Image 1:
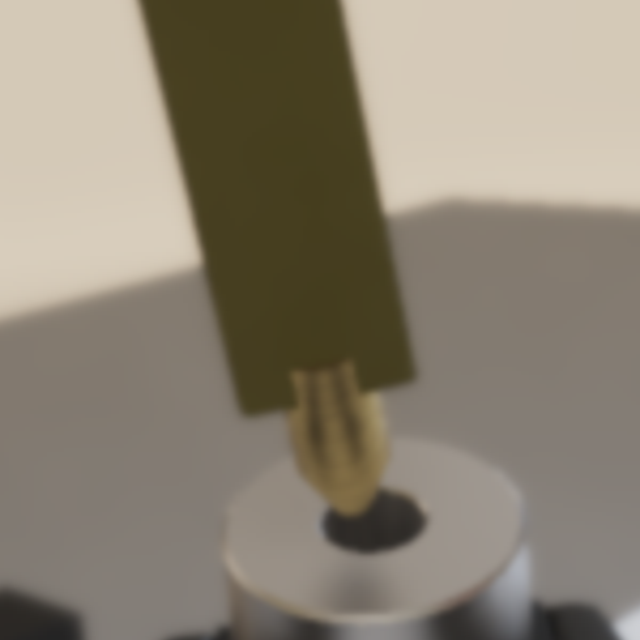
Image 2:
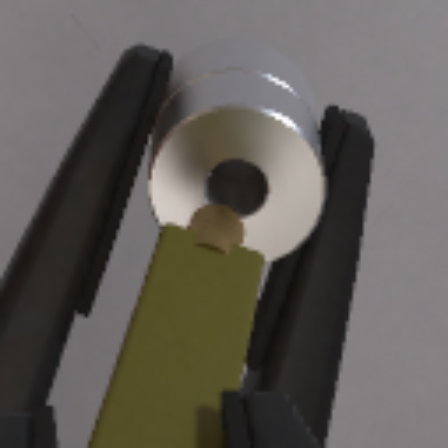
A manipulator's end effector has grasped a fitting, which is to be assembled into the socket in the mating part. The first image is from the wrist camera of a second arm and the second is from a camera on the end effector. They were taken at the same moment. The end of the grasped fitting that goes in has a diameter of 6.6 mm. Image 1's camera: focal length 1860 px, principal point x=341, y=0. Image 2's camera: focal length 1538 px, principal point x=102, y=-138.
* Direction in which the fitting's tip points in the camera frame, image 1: [0.18, 0.90, 0.39]
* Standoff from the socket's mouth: 3.2 mm
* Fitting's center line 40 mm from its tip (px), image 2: x=167, y=411
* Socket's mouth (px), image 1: x=373, y=519
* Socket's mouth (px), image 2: x=236, y=189

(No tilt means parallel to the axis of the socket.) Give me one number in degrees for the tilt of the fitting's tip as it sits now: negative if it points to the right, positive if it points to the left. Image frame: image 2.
-7°

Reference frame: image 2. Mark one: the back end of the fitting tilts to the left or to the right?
left
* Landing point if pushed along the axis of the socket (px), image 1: x=356, y=540
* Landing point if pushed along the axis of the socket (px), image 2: x=220, y=202
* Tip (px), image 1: x=353, y=501
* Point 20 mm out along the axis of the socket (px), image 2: x=238, y=269

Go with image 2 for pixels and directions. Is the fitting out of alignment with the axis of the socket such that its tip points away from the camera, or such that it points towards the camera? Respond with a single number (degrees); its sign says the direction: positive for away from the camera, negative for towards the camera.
-1

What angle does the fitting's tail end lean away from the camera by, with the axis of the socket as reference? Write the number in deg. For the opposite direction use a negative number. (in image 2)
1
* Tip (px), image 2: x=220, y=214
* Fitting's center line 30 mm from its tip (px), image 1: x=268, y=122

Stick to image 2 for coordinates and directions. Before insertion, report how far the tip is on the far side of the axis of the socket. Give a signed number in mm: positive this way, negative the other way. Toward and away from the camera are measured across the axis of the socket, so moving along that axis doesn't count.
1.8

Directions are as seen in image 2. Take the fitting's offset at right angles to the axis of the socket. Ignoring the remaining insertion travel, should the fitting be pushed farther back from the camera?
No.

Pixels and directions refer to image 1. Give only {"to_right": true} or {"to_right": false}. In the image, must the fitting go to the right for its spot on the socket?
{"to_right": true}

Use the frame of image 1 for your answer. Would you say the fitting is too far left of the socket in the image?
Yes

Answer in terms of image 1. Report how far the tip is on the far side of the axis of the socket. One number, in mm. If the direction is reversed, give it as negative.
-2.3

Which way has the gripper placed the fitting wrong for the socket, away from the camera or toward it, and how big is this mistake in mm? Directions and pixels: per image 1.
Toward the camera, 2.3 mm.

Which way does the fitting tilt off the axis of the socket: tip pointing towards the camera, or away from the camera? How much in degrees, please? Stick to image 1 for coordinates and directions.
Away, 4°

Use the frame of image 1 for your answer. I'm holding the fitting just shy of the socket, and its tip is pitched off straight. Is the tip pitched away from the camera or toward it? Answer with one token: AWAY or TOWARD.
AWAY
